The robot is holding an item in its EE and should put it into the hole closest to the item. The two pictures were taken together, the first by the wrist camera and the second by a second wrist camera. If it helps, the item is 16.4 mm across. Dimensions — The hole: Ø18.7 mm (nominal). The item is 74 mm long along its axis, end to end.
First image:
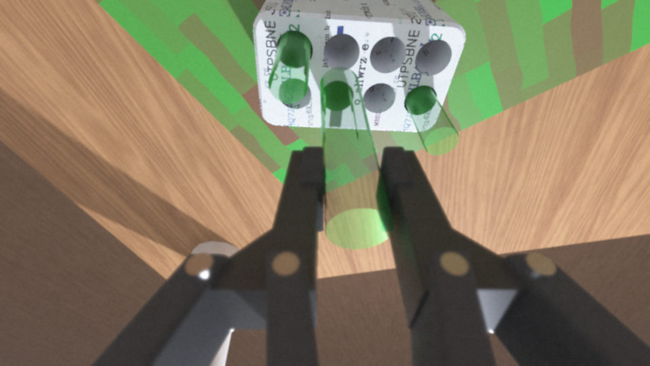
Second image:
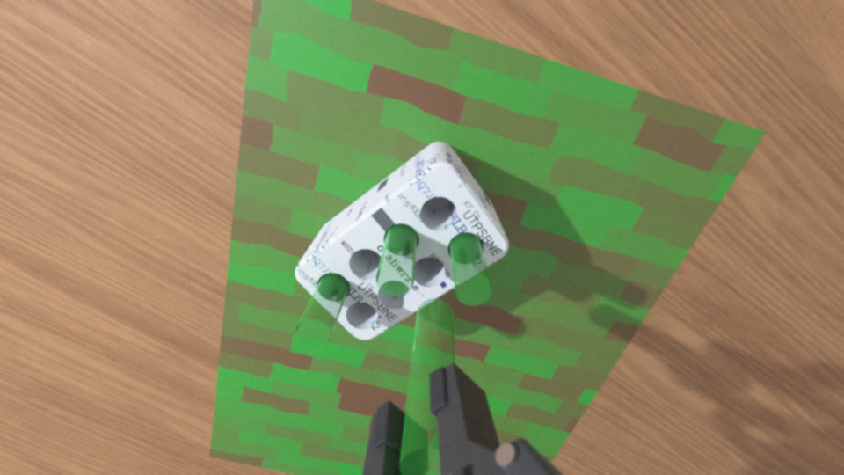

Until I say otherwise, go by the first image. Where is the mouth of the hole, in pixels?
(341, 52)
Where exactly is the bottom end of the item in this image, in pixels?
(339, 85)
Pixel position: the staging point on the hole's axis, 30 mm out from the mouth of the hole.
(345, 77)
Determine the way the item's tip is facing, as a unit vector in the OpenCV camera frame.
[-0.03, -0.70, 0.71]
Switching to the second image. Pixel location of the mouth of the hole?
(429, 272)
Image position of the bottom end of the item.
(435, 313)
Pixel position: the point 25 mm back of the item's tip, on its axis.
(433, 350)
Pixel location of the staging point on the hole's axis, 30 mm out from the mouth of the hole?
(428, 303)
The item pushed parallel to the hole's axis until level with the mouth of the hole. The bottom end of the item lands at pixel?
(434, 270)
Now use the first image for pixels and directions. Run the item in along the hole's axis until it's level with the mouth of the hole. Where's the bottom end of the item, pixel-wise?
(335, 51)
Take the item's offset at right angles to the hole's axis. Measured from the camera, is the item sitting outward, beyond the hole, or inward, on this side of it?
Inward
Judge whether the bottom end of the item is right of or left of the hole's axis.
left
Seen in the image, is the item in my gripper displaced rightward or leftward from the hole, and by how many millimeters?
Leftward, 2.8 mm
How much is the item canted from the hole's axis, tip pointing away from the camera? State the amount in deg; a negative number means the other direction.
-2.0
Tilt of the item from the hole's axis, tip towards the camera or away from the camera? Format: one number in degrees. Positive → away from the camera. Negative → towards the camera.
-2.0
